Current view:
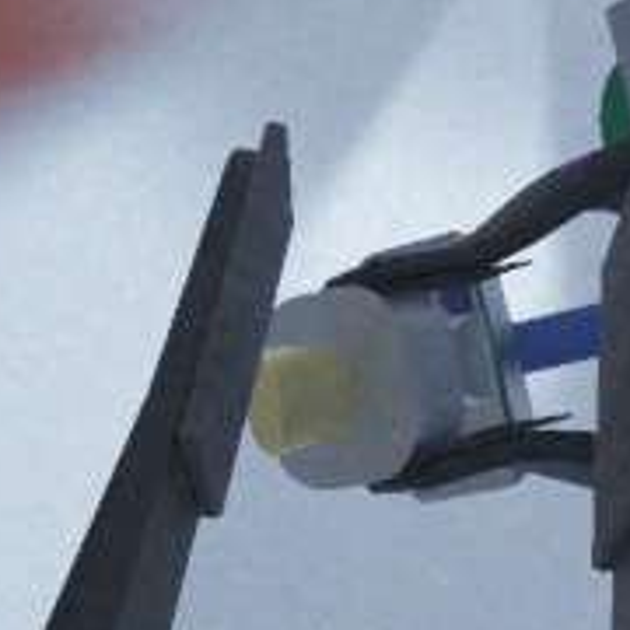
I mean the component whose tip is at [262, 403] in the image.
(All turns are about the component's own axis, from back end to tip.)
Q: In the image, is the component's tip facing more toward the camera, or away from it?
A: toward

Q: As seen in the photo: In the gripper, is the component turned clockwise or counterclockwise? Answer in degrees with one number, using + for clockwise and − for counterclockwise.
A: 3
